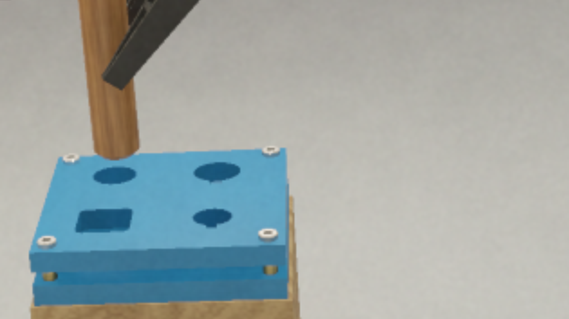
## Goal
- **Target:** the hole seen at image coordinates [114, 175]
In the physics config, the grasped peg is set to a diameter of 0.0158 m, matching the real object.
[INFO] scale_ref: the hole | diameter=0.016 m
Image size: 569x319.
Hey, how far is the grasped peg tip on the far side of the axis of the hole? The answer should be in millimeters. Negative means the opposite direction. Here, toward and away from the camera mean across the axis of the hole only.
-44.0

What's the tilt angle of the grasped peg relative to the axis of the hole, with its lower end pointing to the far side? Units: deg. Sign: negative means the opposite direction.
2

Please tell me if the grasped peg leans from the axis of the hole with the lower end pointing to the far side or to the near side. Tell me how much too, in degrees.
2° to the far side

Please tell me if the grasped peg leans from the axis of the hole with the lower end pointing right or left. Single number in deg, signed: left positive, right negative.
-1
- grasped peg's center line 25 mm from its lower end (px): (110,84)
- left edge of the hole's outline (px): (92,177)
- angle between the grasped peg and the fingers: 38°
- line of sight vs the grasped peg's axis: 66°
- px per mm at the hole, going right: 2.8
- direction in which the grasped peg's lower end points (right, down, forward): [0.10, 0.94, 0.31]
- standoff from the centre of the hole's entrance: 26.7 mm
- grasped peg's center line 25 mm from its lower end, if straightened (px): (111,83)
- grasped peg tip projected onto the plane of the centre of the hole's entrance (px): (123,225)
